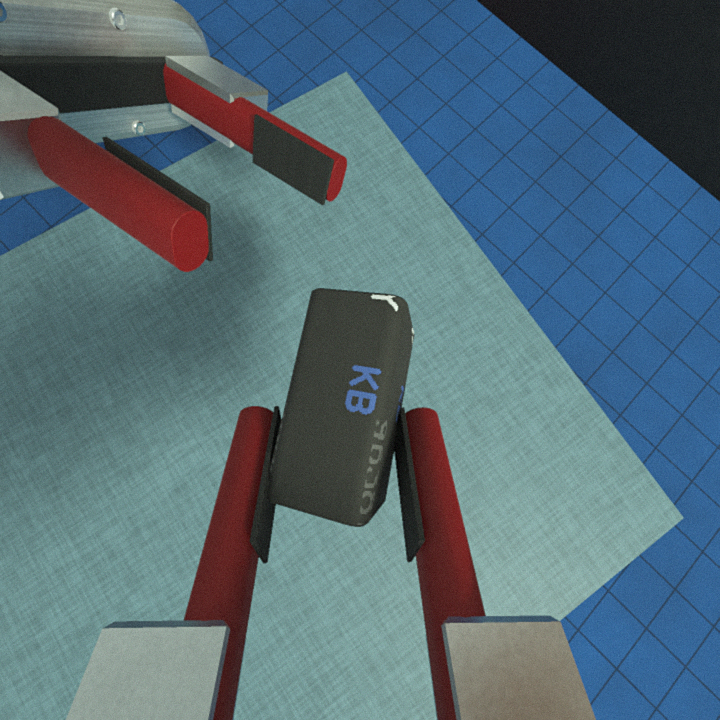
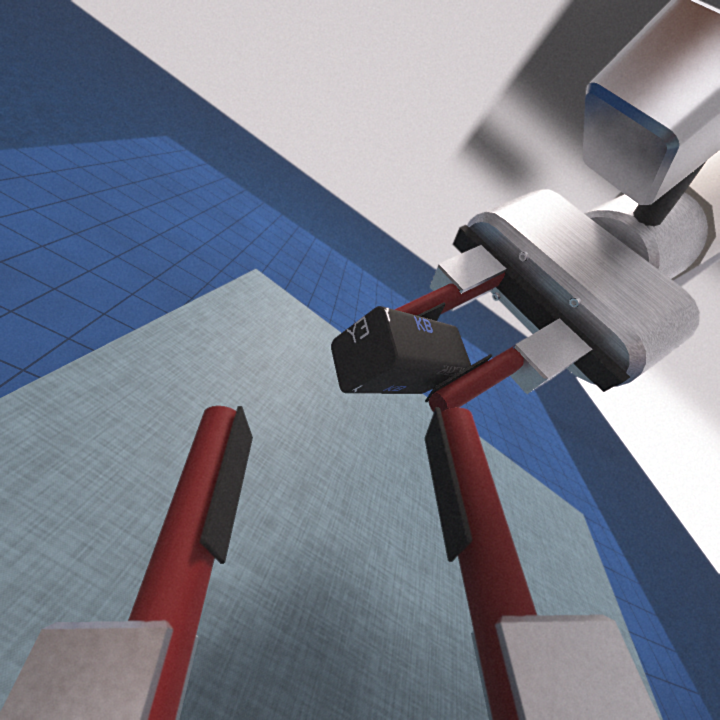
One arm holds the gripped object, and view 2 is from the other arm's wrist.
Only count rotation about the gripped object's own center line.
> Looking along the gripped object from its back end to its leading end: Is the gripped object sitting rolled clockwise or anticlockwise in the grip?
Anticlockwise
